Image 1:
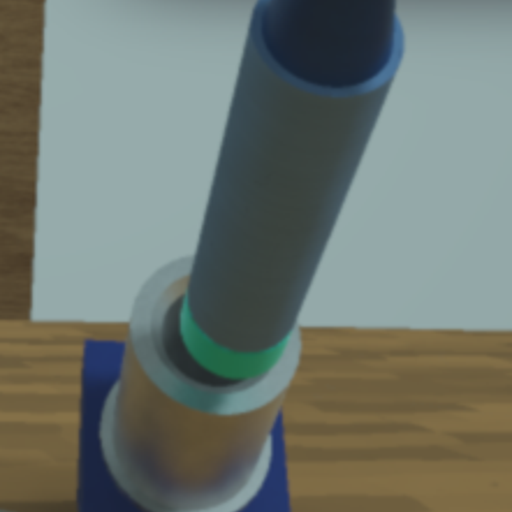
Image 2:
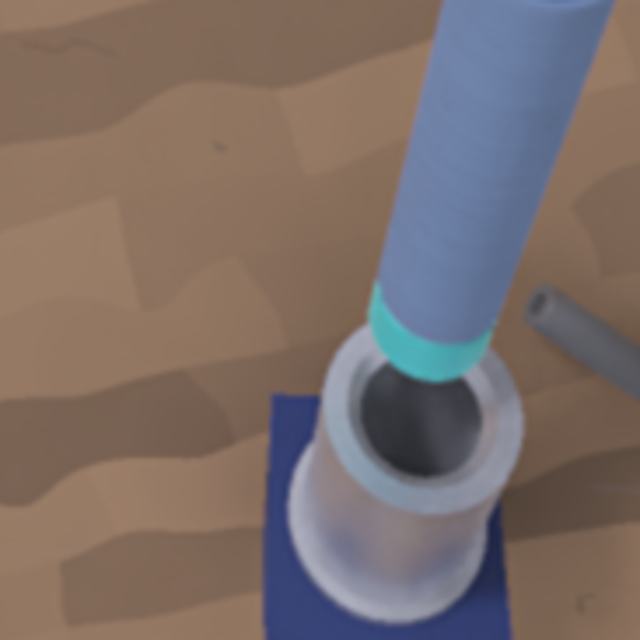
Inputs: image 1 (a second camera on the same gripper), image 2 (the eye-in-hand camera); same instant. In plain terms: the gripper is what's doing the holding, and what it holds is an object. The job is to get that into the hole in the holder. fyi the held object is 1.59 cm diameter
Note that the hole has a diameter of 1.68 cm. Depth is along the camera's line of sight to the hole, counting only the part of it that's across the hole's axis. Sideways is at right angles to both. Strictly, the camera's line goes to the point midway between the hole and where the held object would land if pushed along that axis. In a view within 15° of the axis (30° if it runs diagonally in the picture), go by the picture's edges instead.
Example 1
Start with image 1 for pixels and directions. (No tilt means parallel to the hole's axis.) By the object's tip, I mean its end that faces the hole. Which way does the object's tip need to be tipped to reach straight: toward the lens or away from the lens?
Toward the lens, by 3°.
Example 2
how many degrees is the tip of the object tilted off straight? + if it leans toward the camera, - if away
-3°
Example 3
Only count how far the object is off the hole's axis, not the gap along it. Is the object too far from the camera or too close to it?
Too close to the camera, by 5 mm.
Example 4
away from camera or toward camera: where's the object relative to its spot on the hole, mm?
toward camera, 5 mm
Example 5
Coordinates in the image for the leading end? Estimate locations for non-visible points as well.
[233, 329]
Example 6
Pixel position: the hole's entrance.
[215, 330]
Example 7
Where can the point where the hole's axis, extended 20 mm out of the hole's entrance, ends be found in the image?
[232, 270]
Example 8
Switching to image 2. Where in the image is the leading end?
[428, 325]
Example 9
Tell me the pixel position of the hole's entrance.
[422, 409]
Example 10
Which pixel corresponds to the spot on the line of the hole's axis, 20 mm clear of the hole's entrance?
[443, 348]
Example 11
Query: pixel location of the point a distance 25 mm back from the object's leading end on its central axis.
[457, 227]
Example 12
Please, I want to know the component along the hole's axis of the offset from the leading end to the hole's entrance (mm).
13
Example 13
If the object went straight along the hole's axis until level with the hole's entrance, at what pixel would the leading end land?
[415, 365]
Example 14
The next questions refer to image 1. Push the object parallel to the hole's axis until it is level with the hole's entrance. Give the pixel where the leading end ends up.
[221, 366]
